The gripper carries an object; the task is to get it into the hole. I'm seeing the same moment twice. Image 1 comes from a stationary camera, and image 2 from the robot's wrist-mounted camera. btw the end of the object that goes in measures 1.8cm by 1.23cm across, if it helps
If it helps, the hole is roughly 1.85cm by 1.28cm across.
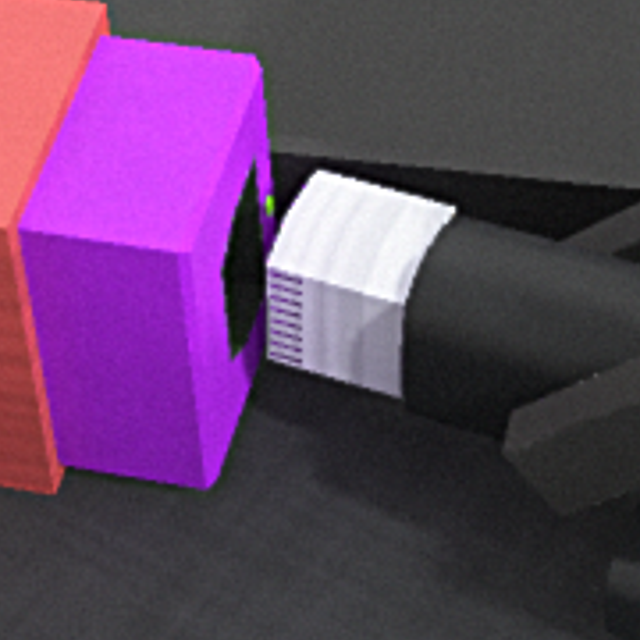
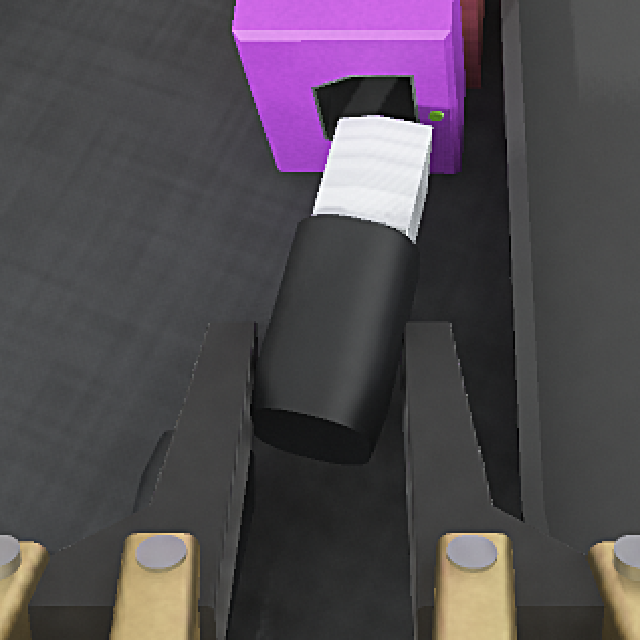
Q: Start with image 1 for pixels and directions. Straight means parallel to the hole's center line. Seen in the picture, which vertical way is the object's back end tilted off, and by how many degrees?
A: Down, 7.0°

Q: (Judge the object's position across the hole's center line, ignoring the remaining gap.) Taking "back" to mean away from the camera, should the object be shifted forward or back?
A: forward

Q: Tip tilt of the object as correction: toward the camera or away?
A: As correction, the tip should be tilted 6.1° toward the camera.

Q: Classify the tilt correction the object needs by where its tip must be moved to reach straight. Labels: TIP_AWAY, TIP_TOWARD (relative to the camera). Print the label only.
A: TIP_TOWARD

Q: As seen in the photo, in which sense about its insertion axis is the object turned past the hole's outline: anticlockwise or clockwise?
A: clockwise

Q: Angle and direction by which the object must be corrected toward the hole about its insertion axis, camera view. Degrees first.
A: 5.9° counterclockwise

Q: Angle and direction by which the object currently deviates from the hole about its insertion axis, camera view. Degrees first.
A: 5.9° clockwise
